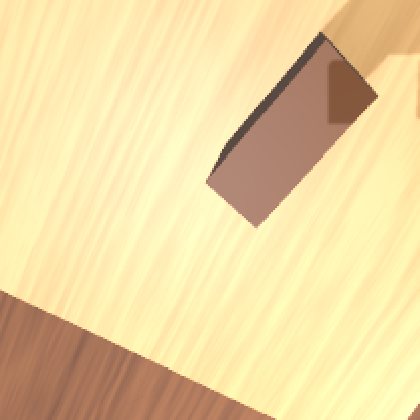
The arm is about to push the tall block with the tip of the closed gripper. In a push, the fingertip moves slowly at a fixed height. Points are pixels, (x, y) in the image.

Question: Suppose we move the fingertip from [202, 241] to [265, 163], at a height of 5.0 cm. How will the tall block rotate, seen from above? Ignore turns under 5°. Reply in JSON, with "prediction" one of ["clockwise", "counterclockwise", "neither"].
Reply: {"prediction": "neither"}

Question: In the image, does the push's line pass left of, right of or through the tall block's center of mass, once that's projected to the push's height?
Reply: Through it

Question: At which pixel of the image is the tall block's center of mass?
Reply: [290, 123]

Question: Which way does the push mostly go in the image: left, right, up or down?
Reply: up
